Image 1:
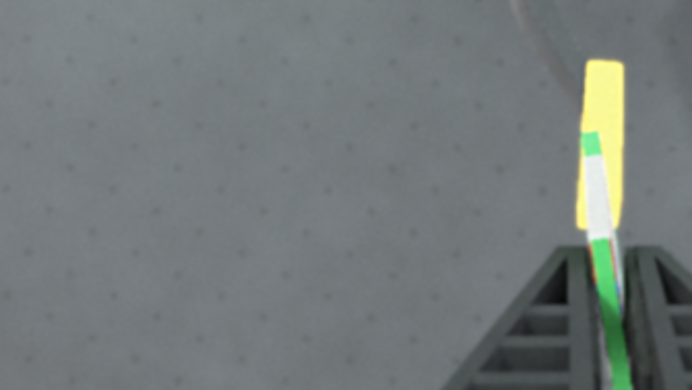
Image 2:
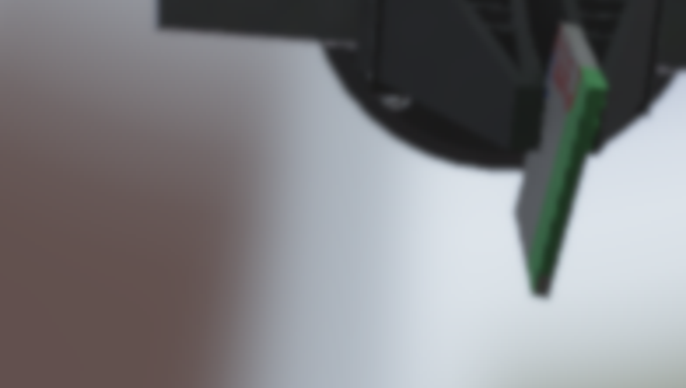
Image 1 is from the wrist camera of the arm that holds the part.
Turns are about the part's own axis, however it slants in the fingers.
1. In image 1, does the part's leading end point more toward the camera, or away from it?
Away
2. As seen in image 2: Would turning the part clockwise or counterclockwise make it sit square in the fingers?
Counterclockwise
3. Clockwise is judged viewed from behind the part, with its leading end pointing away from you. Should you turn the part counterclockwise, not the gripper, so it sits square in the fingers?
No
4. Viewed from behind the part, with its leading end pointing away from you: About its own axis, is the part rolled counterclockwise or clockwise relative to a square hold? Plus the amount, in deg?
Counterclockwise, 9 deg
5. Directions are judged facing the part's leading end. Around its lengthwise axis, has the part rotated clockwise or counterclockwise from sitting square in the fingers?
Clockwise
